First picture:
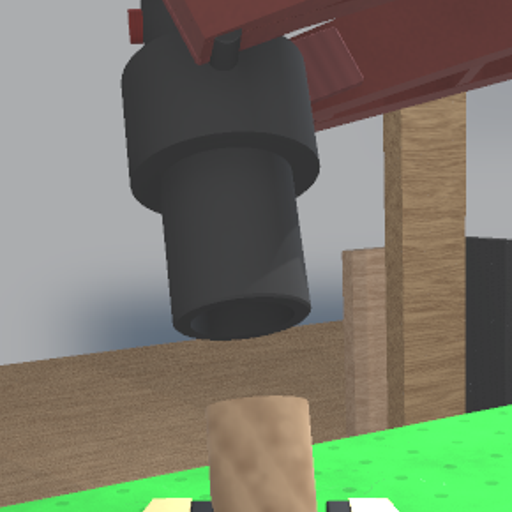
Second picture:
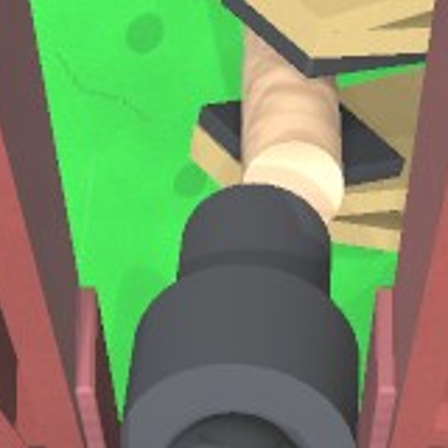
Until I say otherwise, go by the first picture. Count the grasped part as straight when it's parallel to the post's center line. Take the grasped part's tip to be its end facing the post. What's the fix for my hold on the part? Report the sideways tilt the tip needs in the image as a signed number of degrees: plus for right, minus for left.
-2.9°
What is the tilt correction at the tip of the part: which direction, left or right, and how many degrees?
Left, 2.9°
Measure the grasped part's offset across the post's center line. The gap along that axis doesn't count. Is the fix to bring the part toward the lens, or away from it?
Toward the lens, 4 mm.
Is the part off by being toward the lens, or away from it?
Away from the lens, 4 mm.
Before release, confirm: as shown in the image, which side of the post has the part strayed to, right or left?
Left
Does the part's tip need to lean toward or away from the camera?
It needs to lean away from the camera.
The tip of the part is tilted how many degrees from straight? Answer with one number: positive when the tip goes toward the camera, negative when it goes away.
+2.9°
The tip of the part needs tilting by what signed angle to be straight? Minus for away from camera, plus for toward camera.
-2.9°
